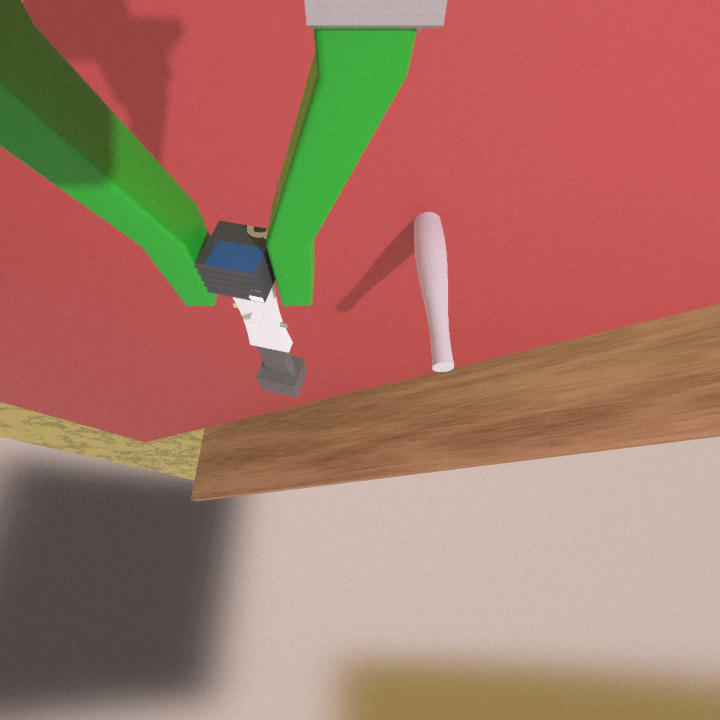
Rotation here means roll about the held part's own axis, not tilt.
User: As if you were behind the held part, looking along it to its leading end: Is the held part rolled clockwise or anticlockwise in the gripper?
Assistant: Clockwise

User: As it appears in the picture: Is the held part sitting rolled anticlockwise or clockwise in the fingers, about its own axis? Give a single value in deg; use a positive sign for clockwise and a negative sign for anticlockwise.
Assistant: 13

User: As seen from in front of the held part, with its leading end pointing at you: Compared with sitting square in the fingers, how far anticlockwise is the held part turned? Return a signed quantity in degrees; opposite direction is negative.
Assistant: 13

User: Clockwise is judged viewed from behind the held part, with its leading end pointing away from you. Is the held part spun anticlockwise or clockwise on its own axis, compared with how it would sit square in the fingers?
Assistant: Clockwise
